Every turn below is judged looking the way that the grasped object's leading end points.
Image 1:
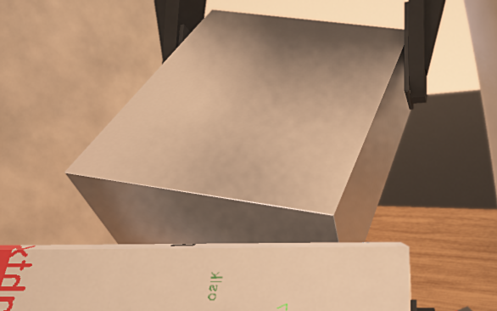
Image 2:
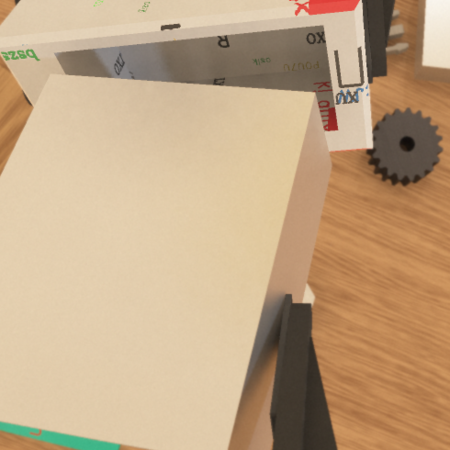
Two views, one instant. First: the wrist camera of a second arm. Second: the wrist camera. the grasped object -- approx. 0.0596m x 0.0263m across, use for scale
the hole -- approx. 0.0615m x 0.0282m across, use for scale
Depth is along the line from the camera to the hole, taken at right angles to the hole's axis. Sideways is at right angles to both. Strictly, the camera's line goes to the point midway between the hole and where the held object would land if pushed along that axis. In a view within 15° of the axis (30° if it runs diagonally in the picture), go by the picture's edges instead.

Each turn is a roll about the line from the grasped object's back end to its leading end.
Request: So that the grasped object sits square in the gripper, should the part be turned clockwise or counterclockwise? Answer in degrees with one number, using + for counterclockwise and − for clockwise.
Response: -7
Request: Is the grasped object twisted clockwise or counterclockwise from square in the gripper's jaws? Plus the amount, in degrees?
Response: counterclockwise, 7°
